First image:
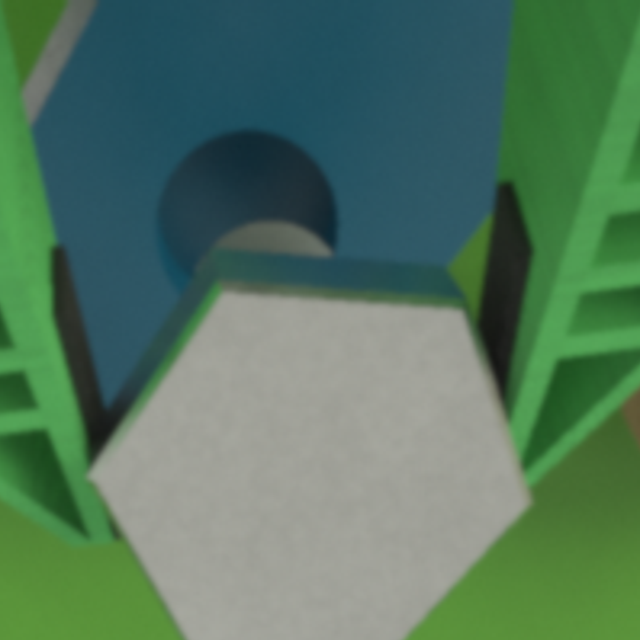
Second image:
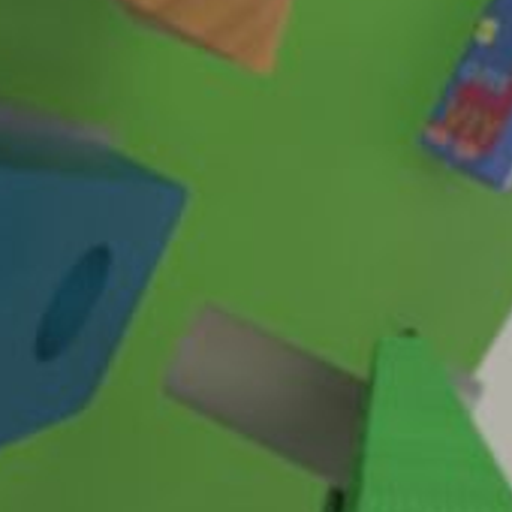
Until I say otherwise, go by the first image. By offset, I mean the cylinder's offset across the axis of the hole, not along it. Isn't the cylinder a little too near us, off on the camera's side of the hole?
No

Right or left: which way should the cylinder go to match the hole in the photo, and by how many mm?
Left, 1.0 mm

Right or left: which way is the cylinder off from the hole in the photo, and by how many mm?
Right, 1.0 mm

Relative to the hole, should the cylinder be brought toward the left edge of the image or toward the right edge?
It should be brought toward the left edge.

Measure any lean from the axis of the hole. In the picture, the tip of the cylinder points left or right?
left
